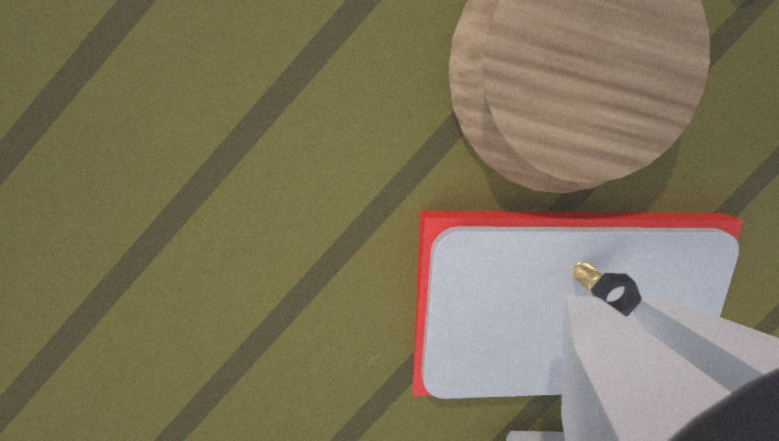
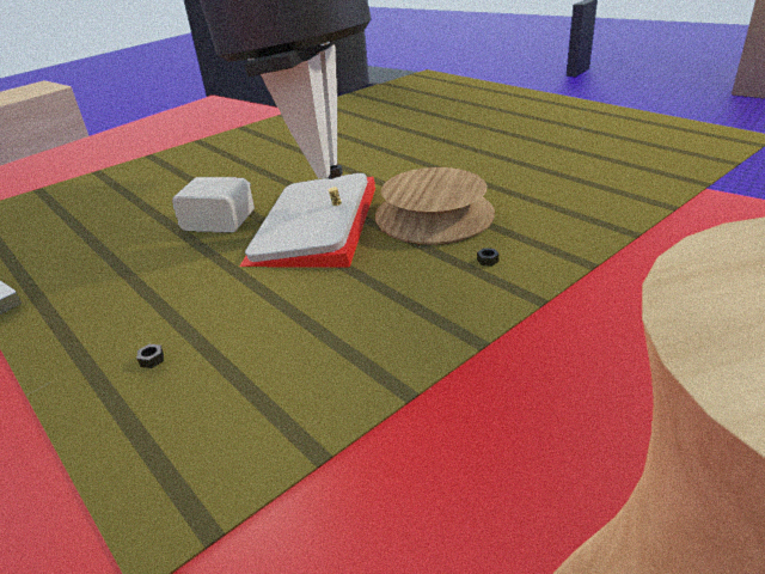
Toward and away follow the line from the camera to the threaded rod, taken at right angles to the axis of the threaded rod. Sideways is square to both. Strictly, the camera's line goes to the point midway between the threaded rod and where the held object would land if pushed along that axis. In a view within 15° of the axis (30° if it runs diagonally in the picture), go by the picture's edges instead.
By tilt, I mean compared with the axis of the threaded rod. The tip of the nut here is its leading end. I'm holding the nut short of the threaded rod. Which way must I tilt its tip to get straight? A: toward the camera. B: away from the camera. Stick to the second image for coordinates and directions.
B
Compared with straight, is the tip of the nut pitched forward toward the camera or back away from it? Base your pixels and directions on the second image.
The tip is pitched forward toward the camera.
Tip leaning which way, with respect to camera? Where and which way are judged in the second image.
Toward the camera.
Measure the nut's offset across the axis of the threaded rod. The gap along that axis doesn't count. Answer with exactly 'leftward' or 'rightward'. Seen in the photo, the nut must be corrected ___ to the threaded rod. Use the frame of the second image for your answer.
leftward
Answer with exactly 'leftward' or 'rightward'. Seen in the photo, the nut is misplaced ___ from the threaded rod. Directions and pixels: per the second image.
rightward
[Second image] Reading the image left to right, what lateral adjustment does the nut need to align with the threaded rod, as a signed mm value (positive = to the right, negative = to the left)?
-2.8 mm
